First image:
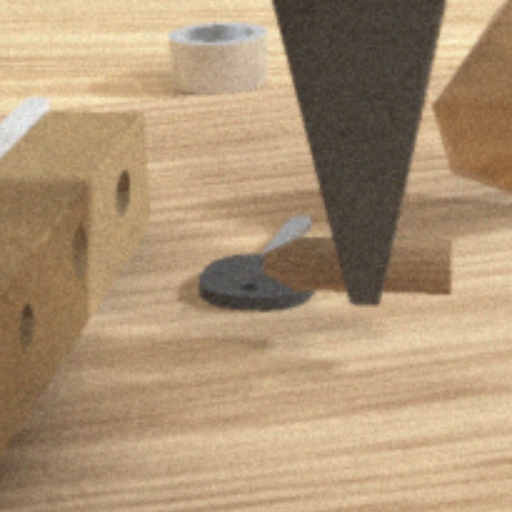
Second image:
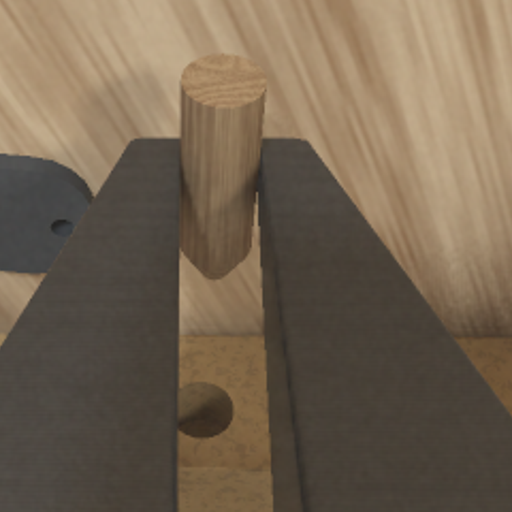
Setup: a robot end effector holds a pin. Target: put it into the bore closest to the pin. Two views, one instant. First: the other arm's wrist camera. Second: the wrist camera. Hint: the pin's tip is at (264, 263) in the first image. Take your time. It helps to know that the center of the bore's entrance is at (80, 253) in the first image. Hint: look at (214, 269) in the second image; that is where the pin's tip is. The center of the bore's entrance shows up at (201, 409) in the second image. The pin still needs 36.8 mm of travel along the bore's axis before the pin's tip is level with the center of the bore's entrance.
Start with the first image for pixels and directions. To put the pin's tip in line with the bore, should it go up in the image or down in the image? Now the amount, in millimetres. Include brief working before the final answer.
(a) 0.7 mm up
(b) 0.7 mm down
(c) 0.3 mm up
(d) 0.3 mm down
Tip at (264, 263), bore at (80, 253)
Gap along the axis ≈ 36.8 mm
Pushed straight in, it lands at (78, 256)
Its miss has a component of 3.6 px down in the image
Scale that way ≈ 5.08 px/mm
Offset = 3.6 / 5.08 = 0.7 mm
So: a
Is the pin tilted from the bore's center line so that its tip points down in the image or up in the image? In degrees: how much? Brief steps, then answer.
Tip at (264, 263)
30 mm back along its center line: (426, 266)
If it were straight, that would be at (426, 268)
The difference has a component of 2.0 px up in the image
At about 5.41 px/mm, that's 2.0 / 5.41 = 0.4 mm
Its rear end leans asin(0.4 / 30) = 1° that way, so its tip points down in the image
So: 1° down
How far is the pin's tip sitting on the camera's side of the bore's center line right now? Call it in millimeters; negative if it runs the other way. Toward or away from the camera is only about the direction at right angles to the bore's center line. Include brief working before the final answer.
The first image: tip at (264, 263), bore at (80, 253)
The second image: tip at (214, 269), bore at (201, 409)
Let g be the gap along the axis, d the offset away from the first image's camera, and s the offset downward in the first image
s ≈ 0.7 mm
In the first image it looks 35.2 mm out along the axis: 0.96 g + 0.27 d = 35.2
In the second image it looks 1.2 mm across the axis (right is positive): -0.94 d + 0.33 s = 1.2
Solving: g = 37.0 mm, d = -1.0 mm
So: 1.0
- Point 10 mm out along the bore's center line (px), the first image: (129, 255)
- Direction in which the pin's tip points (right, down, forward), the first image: [-0.96, -0.03, 0.29]
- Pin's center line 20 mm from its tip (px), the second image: (219, 169)
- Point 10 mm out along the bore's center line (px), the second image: (202, 376)
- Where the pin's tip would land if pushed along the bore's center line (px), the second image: (208, 408)
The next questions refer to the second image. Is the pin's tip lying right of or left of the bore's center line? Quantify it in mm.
1.2 mm right
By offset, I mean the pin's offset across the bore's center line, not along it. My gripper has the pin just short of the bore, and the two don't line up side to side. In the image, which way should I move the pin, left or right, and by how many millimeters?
Left, 1.2 mm
